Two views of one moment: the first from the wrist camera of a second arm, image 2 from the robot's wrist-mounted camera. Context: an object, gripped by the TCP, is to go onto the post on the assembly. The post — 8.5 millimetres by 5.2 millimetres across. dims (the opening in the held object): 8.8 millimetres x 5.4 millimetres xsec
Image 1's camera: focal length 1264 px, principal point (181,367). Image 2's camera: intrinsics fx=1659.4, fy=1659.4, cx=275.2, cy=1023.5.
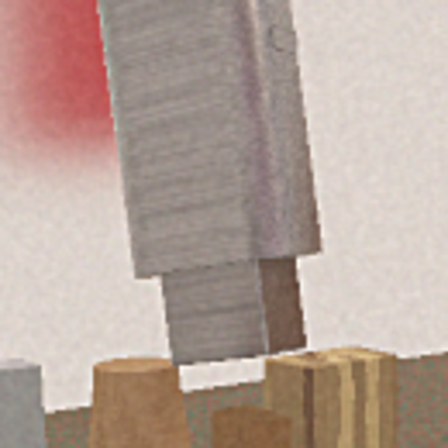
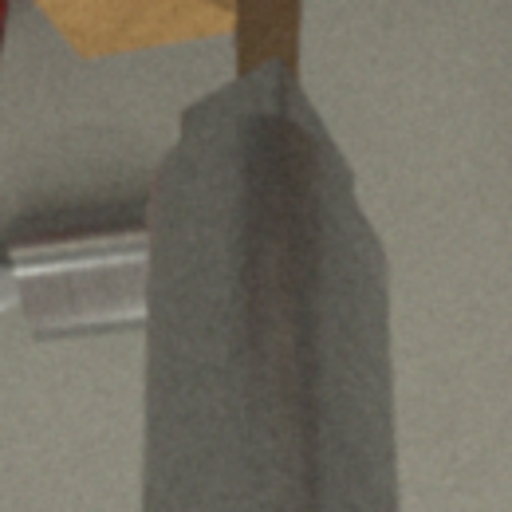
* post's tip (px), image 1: (250,413)
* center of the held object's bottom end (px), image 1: (239,357)
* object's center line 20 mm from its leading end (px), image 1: (216,178)
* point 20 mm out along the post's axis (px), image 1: (245,232)
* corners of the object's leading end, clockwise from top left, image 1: (169,367), (214,359), (309,348), (268,356)
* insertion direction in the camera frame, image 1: [0.04, 0.98, 0.18]
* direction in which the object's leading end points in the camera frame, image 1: [0.13, 0.99, 0.03]
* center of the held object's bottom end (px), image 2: (270,143)
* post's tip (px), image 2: (267,84)
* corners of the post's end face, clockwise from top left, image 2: (234,29), (300,29), (298,136), (236,136)
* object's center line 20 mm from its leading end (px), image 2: (272,327)
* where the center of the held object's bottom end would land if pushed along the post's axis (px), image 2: (270,103)
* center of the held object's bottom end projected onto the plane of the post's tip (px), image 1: (241,411)
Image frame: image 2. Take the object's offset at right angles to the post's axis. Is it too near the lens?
No
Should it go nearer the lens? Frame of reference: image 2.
Yes
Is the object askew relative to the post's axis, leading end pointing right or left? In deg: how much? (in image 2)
1° left
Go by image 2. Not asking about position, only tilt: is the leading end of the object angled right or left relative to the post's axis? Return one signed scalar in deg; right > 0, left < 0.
-1
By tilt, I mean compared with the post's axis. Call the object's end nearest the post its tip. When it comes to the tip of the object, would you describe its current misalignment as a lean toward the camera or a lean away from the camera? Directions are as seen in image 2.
Toward
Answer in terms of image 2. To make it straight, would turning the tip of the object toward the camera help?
No
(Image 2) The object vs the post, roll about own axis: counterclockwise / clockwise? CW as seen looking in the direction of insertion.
counterclockwise
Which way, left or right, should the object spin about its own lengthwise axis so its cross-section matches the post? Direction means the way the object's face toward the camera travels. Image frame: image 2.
right
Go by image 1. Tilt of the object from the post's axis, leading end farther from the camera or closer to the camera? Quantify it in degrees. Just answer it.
8° closer
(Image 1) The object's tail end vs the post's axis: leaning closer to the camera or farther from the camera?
farther
